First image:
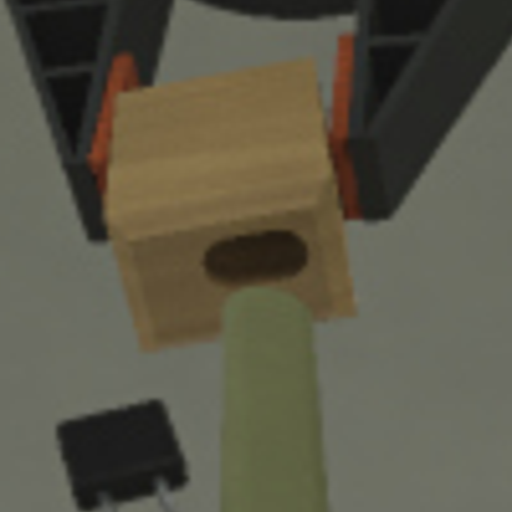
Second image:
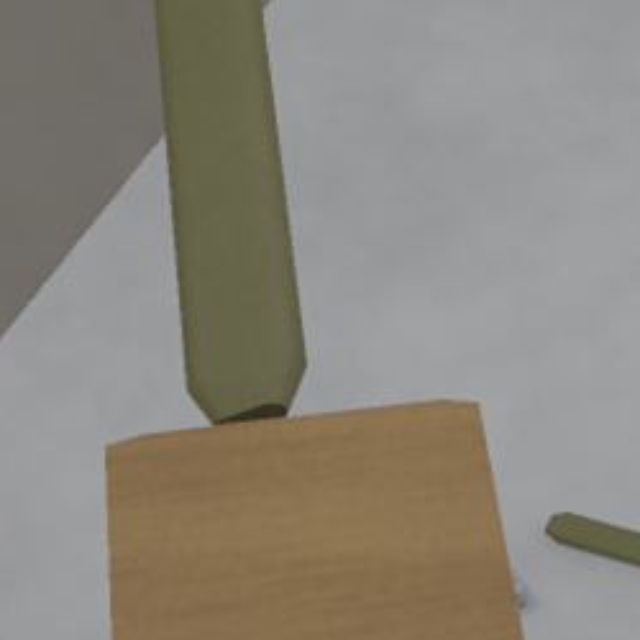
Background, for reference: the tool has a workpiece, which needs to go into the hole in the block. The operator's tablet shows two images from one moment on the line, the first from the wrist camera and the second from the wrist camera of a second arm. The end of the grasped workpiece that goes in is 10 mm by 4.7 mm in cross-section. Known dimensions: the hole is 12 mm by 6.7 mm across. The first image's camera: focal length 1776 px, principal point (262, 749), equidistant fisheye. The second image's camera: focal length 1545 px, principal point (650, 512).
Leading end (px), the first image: (267, 299)
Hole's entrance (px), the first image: (255, 259)
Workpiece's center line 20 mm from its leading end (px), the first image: (270, 385)
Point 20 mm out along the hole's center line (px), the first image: (260, 352)
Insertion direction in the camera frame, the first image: [-0.03, -0.71, 0.71]
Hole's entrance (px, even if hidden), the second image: (263, 463)
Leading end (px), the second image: (251, 419)
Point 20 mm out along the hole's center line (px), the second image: (243, 262)
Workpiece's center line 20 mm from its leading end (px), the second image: (230, 217)
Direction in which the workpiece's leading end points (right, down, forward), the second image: [0.20, 0.87, -0.44]
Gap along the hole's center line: 5.7 mm
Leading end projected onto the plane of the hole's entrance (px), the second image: (257, 480)
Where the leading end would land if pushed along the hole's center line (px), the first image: (265, 273)
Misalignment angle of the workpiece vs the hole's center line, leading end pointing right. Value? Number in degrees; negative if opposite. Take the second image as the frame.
0.4
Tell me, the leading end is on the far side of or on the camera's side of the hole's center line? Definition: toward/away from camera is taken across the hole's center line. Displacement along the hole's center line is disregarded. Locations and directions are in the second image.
Far side
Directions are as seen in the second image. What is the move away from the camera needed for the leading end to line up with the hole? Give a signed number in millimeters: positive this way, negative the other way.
-2.2
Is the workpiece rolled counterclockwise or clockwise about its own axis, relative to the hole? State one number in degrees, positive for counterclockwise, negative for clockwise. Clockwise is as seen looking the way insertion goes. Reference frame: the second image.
-22.8
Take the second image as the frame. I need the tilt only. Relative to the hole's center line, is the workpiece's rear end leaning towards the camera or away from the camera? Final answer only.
Towards
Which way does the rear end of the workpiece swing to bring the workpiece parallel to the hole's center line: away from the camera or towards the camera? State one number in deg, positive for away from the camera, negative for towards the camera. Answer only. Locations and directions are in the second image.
4.4
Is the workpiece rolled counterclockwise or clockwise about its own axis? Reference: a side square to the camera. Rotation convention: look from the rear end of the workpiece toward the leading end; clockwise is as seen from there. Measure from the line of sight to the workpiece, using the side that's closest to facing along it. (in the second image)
Clockwise
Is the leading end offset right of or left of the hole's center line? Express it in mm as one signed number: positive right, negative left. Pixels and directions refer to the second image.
-0.6
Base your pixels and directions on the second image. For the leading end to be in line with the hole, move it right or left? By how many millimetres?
0.6 mm right
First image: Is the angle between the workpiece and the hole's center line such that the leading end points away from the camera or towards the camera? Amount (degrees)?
4.4° away
